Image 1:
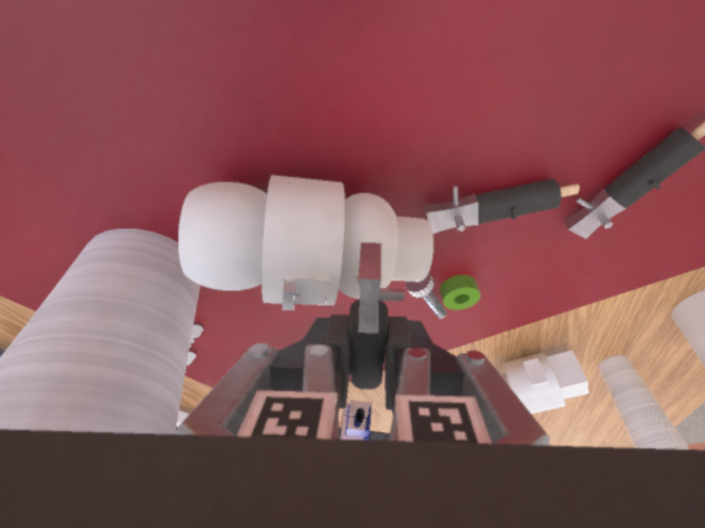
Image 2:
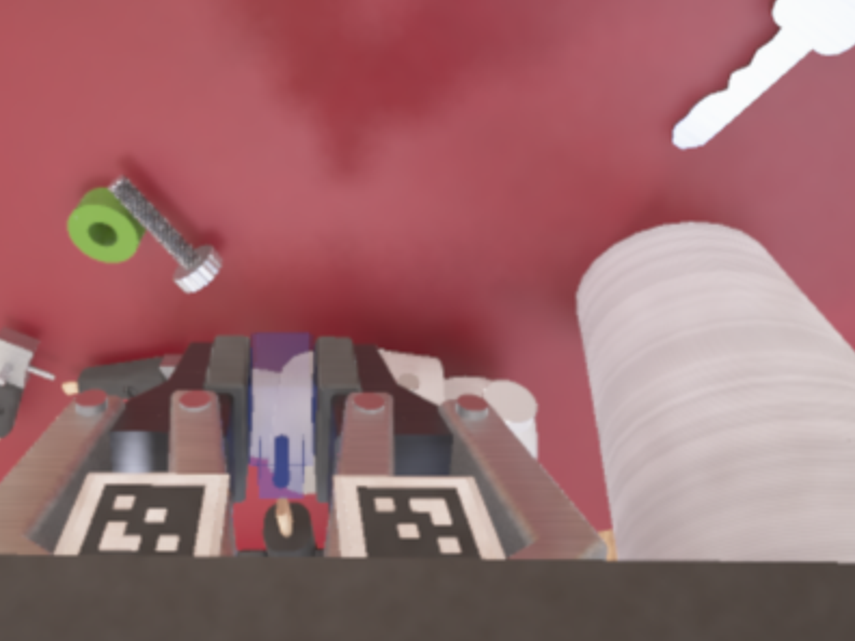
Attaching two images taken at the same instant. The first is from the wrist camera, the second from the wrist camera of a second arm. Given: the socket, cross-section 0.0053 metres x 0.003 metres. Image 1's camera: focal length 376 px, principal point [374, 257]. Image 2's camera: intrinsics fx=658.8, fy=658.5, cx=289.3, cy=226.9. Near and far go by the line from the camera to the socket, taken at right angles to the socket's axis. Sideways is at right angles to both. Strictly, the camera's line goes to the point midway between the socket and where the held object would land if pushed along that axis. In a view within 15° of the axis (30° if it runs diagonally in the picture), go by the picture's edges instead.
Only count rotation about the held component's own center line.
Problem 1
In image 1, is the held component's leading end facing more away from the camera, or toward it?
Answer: Away
